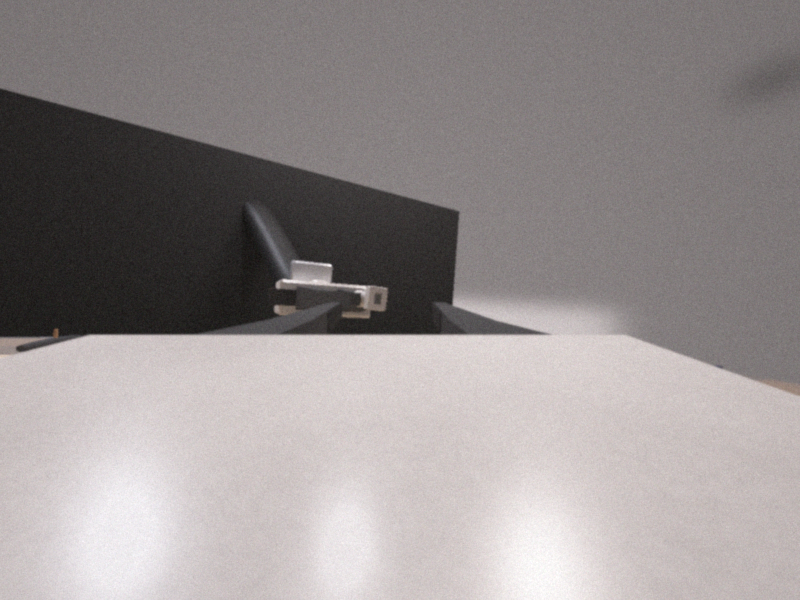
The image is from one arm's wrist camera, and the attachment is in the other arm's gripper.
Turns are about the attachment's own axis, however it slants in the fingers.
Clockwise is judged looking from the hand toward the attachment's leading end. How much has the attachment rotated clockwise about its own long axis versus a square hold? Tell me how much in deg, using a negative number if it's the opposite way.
-4.0
